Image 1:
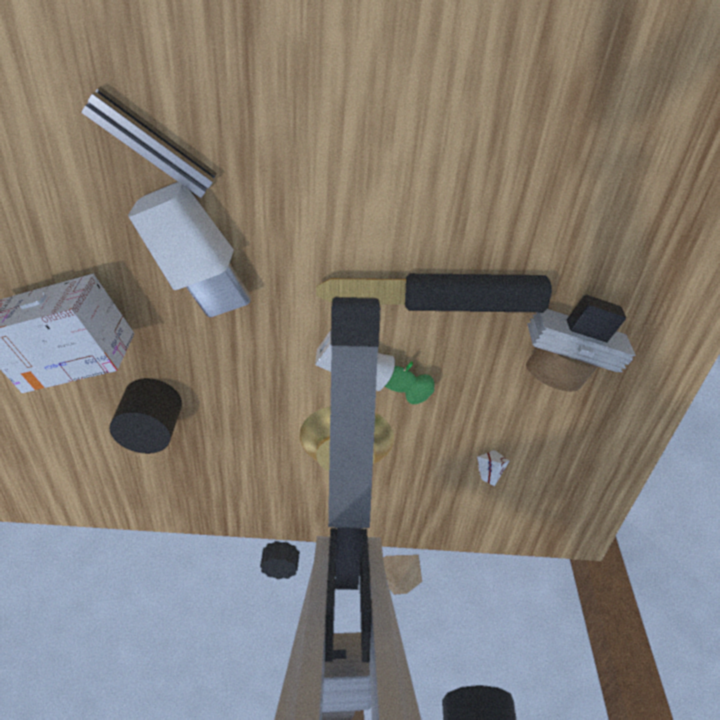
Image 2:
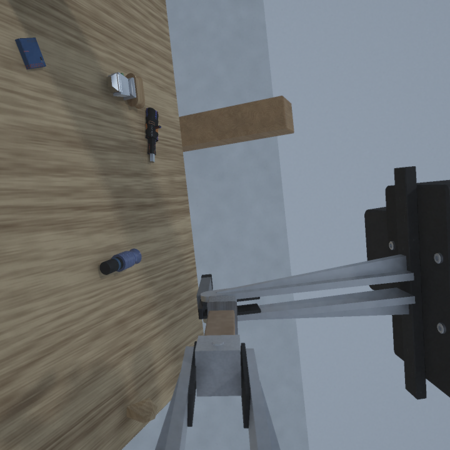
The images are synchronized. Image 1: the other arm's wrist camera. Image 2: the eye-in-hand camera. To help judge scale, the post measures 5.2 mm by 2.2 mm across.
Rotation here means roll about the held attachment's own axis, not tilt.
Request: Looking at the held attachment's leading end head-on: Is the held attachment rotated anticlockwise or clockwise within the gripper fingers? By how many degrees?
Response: 4 deg clockwise
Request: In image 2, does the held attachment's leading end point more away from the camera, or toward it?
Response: Away
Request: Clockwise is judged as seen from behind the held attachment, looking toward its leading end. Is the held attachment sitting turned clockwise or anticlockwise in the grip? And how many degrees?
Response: 4 deg anticlockwise
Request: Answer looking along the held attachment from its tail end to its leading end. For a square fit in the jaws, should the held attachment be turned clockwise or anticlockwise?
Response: Clockwise
